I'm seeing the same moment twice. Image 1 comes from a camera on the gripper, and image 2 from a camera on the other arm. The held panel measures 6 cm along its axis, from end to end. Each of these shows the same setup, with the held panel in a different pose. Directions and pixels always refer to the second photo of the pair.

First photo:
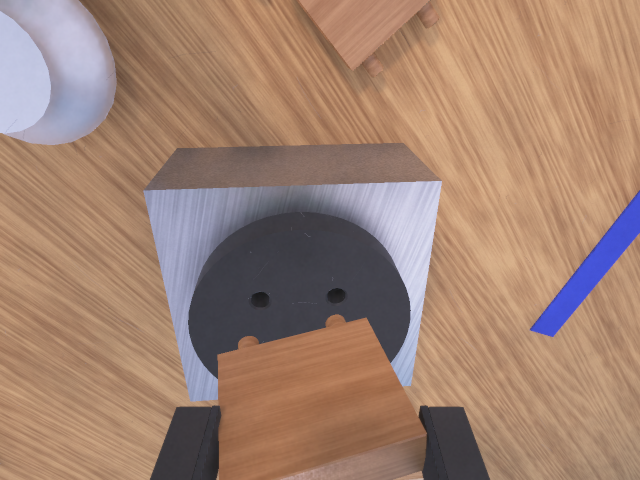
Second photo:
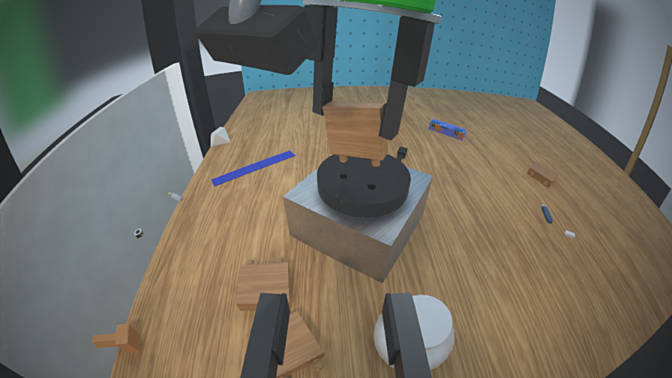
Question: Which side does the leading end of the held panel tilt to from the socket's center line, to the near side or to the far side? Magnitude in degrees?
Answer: 3.3 degrees to the near side
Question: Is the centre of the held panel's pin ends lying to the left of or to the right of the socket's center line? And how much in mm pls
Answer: 1.3 mm right
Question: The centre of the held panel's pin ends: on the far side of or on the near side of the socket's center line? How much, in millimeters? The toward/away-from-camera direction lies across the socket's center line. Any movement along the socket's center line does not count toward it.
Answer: 5.1 mm to the near side
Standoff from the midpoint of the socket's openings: 26.4 mm

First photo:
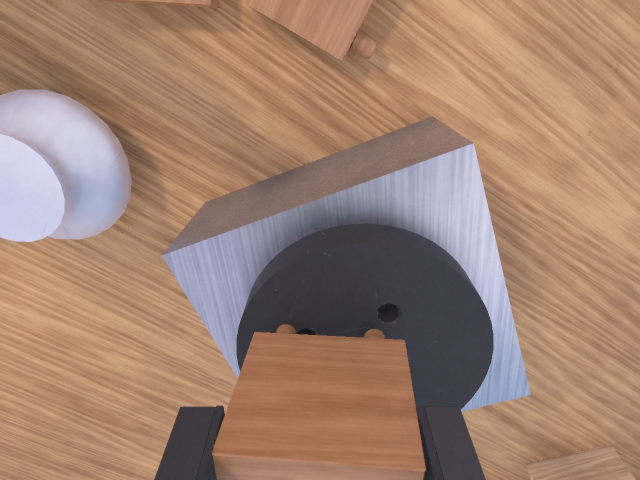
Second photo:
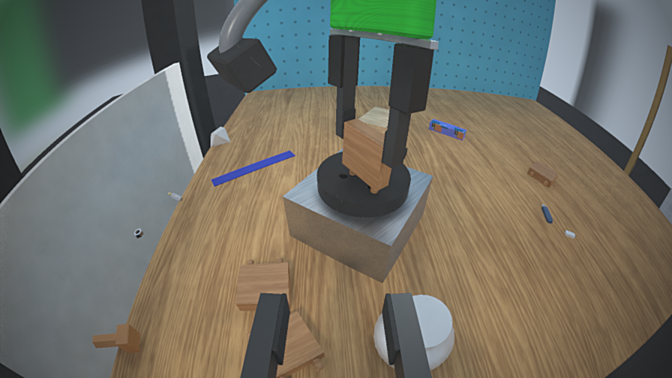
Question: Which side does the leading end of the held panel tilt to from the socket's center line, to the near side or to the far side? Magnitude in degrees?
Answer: 2.1 degrees to the far side
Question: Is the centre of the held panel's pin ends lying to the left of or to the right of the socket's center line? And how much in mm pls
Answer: 6.2 mm right
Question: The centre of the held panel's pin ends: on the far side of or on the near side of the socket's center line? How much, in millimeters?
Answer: 3.1 mm to the near side
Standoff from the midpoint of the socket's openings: 1.3 mm

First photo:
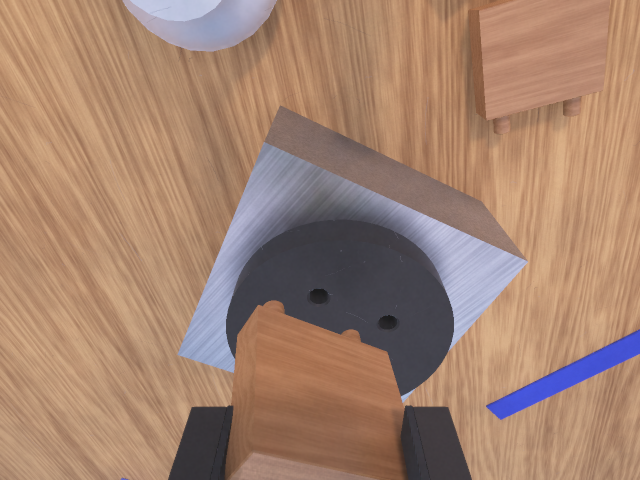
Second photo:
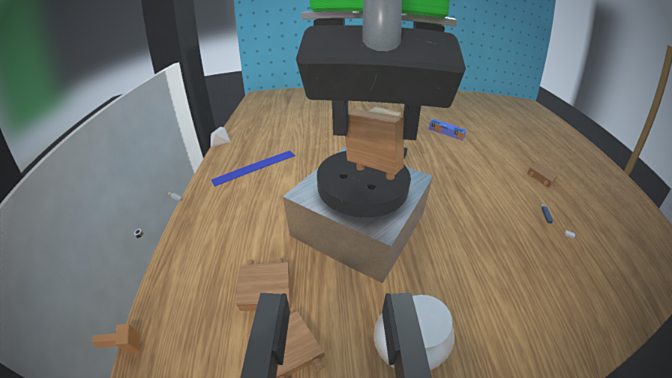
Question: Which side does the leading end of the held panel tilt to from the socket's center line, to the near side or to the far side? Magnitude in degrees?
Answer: 3.4 degrees to the near side
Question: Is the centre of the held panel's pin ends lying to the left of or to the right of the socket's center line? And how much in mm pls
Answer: 17.5 mm right
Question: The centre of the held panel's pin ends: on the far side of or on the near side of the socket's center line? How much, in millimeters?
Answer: 11.2 mm to the near side
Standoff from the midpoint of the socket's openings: 19.5 mm

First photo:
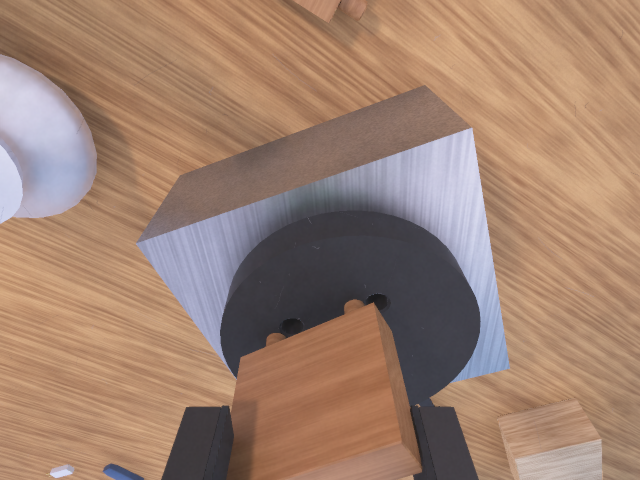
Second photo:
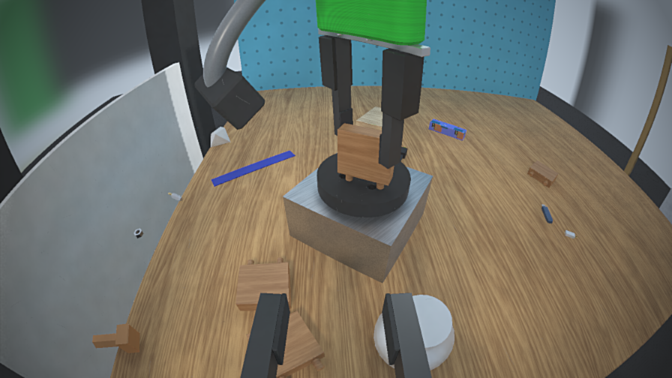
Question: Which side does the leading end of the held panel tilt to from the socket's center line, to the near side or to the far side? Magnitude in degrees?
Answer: 0.0 degrees
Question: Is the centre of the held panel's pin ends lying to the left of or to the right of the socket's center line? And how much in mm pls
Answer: 7.6 mm right
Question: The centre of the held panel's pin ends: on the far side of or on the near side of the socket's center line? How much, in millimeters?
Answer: 3.3 mm to the near side
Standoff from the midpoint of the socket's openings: 0.1 mm

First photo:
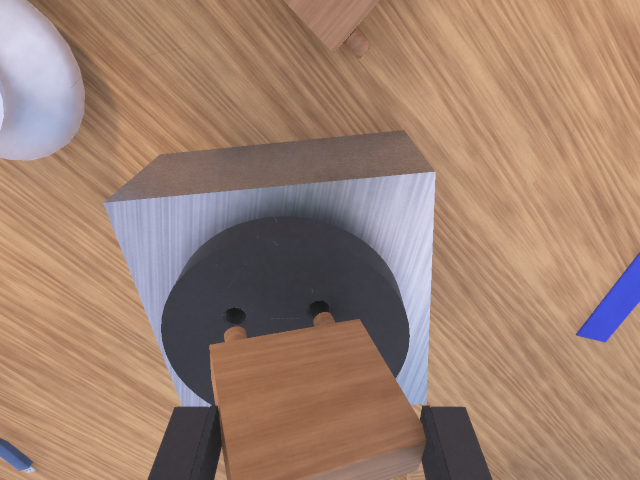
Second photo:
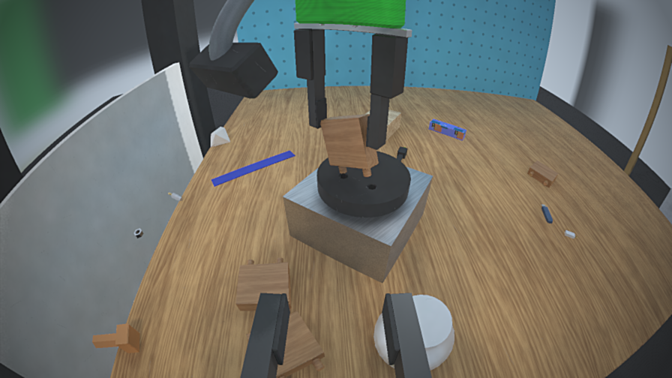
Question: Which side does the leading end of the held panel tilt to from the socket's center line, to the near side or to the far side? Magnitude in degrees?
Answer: 15.6 degrees to the near side
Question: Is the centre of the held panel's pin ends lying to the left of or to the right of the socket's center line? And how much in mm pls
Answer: 2.7 mm left
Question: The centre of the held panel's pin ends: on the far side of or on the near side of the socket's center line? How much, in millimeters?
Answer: 0.5 mm to the near side
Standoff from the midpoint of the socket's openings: 9.2 mm
